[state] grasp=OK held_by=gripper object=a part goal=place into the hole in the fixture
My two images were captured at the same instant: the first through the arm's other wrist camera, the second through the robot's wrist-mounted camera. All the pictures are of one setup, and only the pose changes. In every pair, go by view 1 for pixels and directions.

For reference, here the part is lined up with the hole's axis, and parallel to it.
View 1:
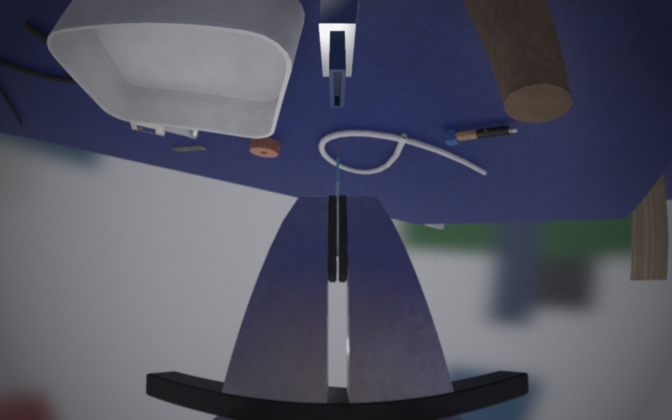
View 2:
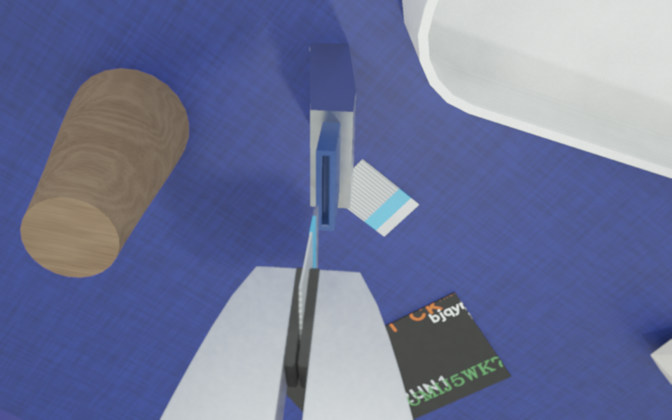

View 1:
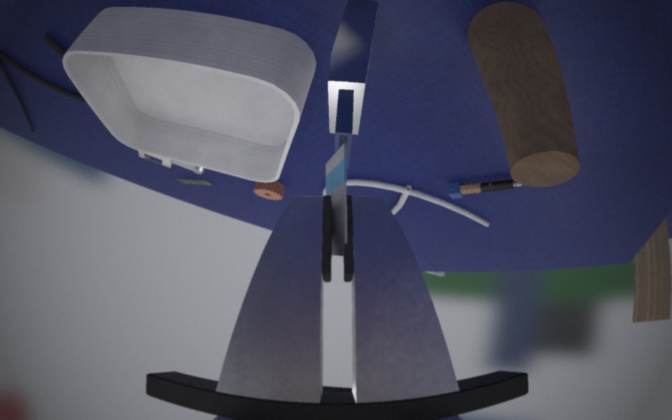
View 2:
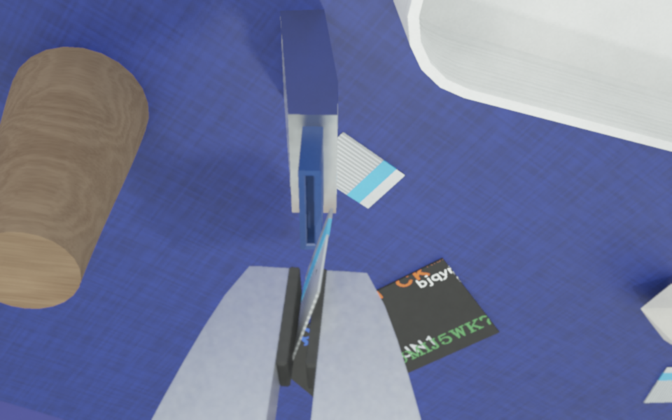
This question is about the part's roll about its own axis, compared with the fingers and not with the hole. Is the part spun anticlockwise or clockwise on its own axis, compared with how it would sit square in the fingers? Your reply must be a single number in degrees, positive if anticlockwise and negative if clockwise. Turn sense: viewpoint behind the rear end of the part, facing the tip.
-16

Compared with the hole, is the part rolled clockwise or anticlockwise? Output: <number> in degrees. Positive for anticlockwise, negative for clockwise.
-16

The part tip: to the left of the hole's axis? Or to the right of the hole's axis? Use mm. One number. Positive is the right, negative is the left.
-2.1

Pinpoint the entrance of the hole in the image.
[342, 152]

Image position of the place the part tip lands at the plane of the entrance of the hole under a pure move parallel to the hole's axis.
[335, 143]
